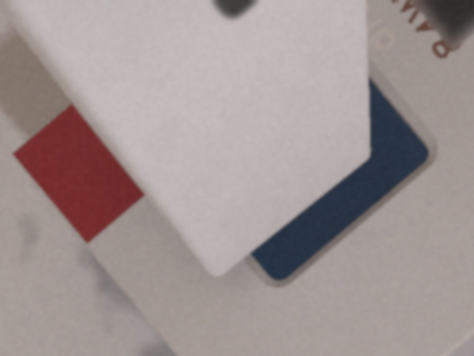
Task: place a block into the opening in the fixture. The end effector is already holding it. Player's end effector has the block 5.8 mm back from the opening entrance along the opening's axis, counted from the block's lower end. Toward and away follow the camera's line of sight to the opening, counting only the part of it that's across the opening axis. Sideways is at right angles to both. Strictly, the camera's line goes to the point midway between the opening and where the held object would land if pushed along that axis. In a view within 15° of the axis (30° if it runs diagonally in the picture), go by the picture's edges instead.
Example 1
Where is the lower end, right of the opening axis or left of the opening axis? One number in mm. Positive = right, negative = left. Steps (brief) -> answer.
Lower end at x=228, y=133, opening at x=288, y=137
Gap along the axis ≈ 5.8 mm
Pushed straight in, it lands at x=237, y=148
Its miss has a component of 51.1 px left
Scale that way ≈ 5.93 px/mm
Offset = 51.1 / 5.93 = 8.6 mm
Answer: -8.6

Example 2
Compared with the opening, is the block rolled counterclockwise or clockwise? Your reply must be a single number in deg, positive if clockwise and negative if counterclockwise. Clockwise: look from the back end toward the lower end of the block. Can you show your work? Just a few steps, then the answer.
Across its lower end, its midline runs from x=147, y=197 to x=309, y=69
Matched to the opening, that would run from x=148, y=199 to x=308, y=68
So it's rolled about 1° clockwise
Answer: +1

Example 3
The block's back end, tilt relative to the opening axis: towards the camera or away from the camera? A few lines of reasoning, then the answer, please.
If it were straight, the block would be seen about 27° from end-on
It's seen about 22° from end-on
Its back end leans 27 - 22 = 5° towards the camera, so its lower end points away from the camera
Answer: Towards

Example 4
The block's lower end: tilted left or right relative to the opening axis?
Left

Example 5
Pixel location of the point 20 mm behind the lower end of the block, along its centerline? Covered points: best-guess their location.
x=206, y=79

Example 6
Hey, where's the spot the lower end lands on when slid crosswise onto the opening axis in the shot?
x=282, y=122
